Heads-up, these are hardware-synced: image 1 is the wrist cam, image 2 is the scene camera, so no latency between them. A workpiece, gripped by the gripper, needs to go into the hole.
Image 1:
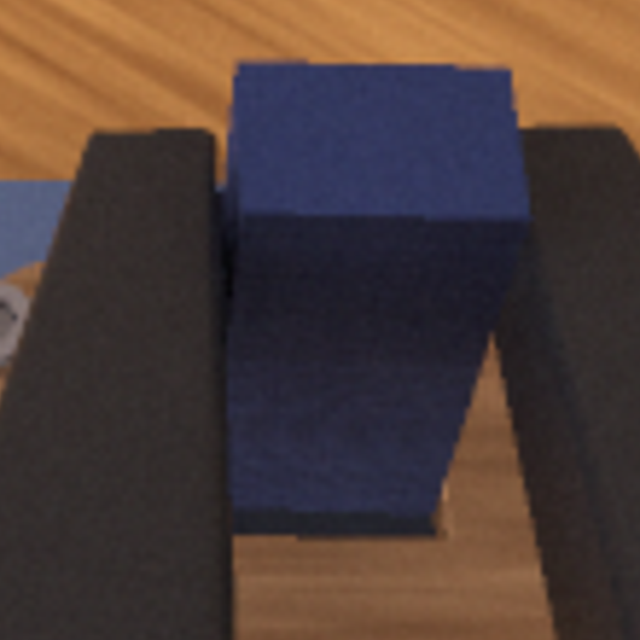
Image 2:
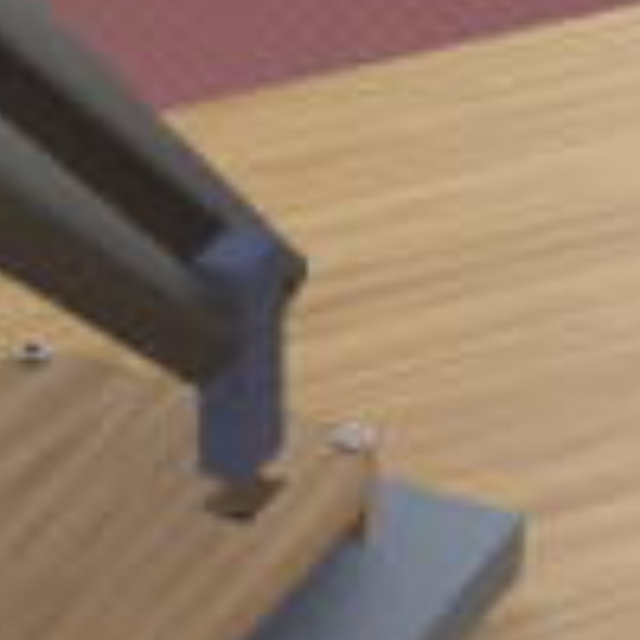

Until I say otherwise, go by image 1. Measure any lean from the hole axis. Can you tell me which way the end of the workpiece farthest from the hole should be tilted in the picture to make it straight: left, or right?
Left
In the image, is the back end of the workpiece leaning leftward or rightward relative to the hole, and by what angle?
Rightward, 2°
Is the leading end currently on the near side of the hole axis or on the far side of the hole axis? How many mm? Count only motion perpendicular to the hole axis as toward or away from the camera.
Near side, 1 mm
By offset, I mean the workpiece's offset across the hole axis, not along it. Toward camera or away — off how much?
1 mm toward the camera.
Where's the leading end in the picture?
[316, 443]
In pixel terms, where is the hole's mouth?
[330, 466]
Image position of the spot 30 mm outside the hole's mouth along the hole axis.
[360, 242]
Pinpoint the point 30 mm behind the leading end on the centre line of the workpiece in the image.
[364, 207]
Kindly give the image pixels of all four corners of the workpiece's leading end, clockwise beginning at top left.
[203, 375], [421, 381], [433, 514], [206, 508]
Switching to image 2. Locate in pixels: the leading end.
[242, 459]
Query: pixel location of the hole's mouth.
[243, 495]
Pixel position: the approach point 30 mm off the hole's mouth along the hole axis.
[245, 324]
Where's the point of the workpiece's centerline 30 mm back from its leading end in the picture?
[240, 289]
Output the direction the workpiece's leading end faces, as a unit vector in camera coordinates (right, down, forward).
[0.01, 0.80, 0.60]
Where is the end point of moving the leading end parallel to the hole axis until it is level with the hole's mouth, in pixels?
[242, 491]
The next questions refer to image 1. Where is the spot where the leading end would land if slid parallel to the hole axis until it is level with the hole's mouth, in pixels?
[311, 479]
